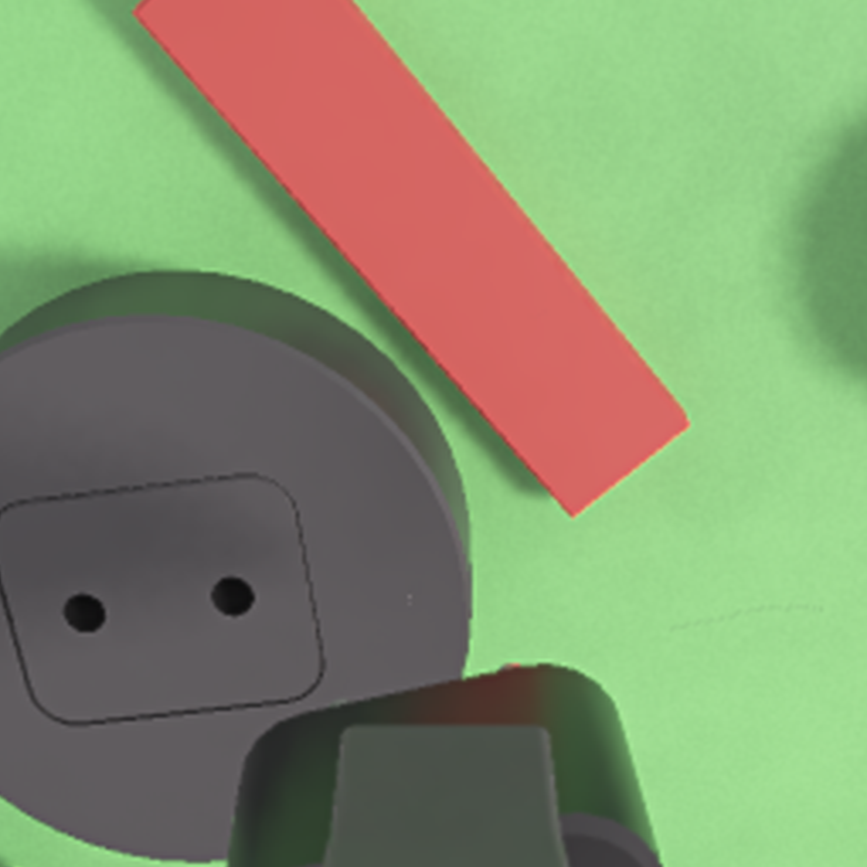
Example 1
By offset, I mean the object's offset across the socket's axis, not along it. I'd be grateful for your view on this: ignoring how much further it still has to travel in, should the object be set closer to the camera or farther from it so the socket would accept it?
farther
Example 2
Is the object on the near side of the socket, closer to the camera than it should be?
Yes
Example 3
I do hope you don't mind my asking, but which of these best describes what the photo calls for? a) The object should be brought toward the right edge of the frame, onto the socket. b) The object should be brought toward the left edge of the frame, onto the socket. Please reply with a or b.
b
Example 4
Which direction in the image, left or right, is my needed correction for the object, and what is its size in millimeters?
Left, 33.0 mm
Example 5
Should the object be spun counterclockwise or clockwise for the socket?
Clockwise
